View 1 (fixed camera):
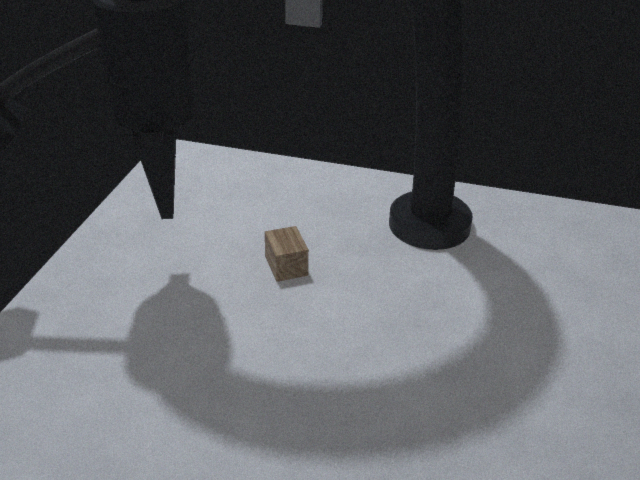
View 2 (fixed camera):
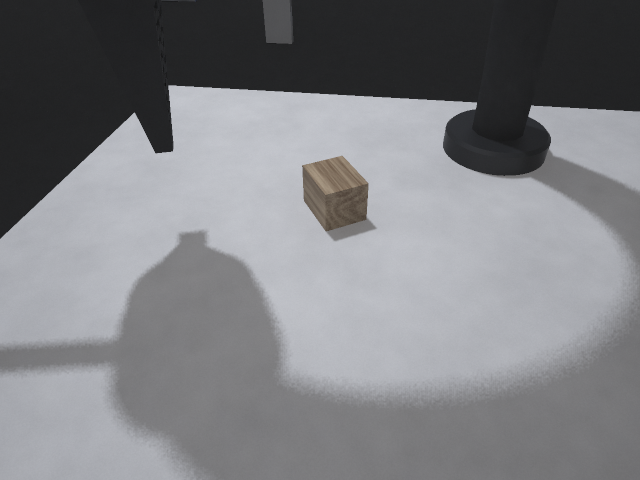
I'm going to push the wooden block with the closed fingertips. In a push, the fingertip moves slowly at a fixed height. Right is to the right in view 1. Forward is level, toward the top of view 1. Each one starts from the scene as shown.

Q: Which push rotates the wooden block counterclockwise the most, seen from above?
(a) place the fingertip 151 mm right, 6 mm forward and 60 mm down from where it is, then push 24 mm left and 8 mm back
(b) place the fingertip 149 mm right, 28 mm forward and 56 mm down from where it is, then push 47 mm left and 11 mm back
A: (b)

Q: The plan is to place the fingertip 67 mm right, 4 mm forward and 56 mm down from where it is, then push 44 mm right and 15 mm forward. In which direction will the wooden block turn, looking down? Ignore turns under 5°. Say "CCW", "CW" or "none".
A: CW

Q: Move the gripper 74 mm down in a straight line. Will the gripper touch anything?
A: Yes

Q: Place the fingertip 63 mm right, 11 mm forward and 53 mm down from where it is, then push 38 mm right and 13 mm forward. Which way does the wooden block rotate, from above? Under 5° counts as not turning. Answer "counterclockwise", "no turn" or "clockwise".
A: clockwise

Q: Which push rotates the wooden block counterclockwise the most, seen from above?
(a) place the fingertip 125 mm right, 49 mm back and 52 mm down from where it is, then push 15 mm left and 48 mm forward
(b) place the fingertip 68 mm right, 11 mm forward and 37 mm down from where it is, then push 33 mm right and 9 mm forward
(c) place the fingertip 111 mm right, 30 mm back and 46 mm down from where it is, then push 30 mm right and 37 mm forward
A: (c)

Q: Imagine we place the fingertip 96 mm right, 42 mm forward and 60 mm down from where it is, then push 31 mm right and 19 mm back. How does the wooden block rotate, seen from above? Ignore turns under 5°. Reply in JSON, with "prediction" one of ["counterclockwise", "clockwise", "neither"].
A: {"prediction": "clockwise"}

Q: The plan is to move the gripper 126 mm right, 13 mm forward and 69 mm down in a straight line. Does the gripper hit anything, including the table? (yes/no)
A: yes
